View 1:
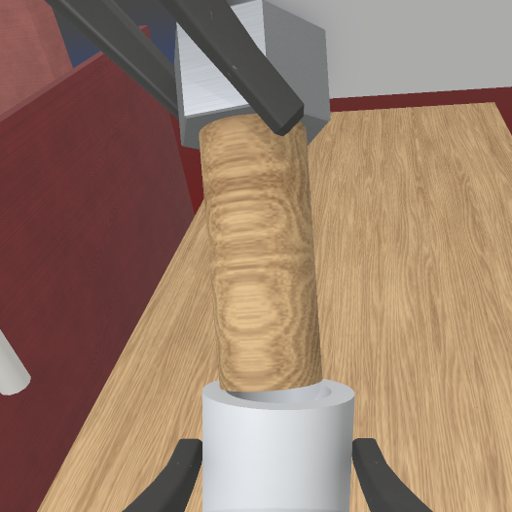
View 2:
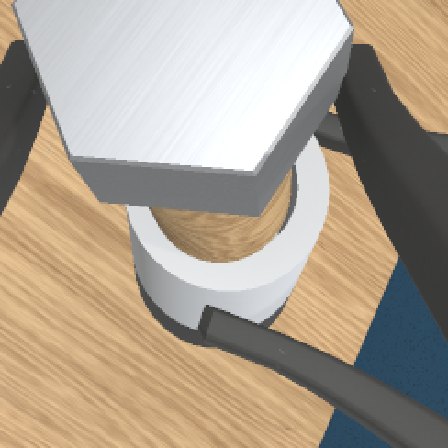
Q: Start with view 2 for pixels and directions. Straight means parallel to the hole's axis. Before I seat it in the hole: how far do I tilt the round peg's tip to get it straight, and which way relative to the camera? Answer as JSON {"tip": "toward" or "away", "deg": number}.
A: {"tip": "toward", "deg": 5}

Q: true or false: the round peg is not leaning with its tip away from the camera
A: false

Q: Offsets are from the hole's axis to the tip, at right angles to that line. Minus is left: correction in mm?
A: 1.3 mm

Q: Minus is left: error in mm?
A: -1.3 mm

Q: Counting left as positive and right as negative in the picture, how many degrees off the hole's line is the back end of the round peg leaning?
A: 5°

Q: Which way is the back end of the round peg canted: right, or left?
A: It's canted left.

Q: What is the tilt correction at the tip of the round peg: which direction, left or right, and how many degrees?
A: Left, 5°

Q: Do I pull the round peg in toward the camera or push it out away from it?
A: Push it out away from the camera, 2.1 mm.

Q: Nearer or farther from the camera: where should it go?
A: farther
